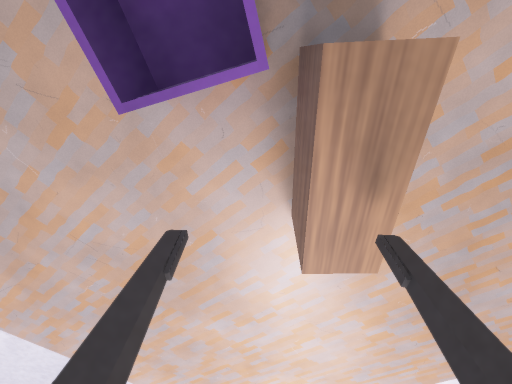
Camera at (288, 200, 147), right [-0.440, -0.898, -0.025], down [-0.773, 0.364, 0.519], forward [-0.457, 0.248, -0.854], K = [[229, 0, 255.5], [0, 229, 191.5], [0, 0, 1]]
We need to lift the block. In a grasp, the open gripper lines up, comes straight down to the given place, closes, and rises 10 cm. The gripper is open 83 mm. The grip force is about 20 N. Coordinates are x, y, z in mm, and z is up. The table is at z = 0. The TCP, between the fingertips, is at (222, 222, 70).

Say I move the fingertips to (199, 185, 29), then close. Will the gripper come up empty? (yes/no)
no

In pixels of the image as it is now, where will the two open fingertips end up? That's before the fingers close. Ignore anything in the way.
(280, 193) and (419, 196)

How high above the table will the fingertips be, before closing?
29 mm
